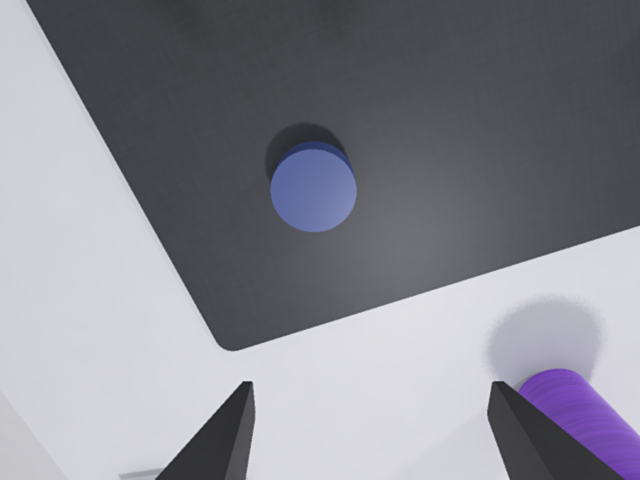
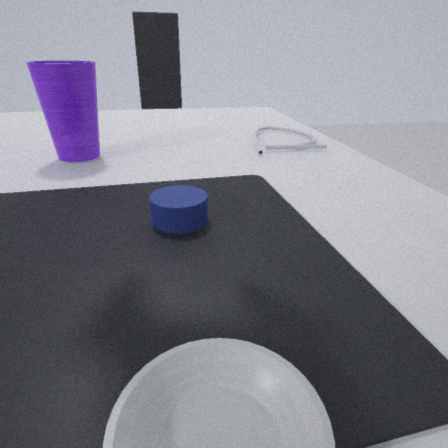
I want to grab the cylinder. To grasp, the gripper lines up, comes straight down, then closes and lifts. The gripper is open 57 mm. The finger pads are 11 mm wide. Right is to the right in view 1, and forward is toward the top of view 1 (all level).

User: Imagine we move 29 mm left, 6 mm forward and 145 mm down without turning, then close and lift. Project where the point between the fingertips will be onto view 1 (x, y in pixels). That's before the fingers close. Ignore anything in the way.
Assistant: [293, 194]

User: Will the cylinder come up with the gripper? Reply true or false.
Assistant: false
